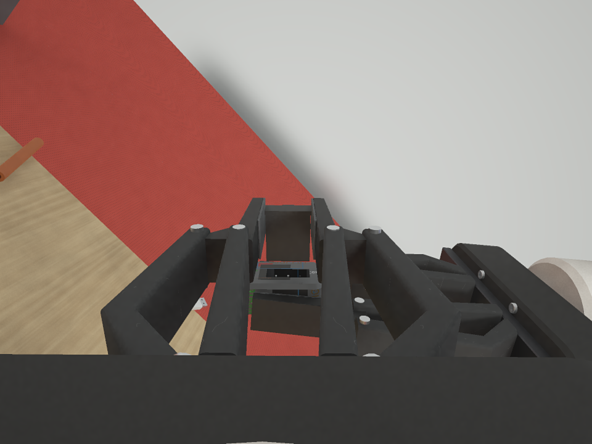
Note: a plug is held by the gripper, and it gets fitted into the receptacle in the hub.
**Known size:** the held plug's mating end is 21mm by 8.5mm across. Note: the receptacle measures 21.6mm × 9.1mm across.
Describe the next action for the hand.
It's lined up and straight, so guide it straight in.
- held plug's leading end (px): x=288, y=257
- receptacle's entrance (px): x=288, y=273
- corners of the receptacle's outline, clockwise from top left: x=267, y=268, x=309, y=269, x=309, y=277, x=265, y=277
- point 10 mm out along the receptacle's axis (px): x=288, y=254
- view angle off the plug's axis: 65.0°
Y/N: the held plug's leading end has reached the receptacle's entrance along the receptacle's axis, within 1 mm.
no
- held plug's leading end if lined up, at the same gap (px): x=288, y=257
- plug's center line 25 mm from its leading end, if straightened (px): x=288, y=209
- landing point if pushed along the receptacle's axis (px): x=288, y=273
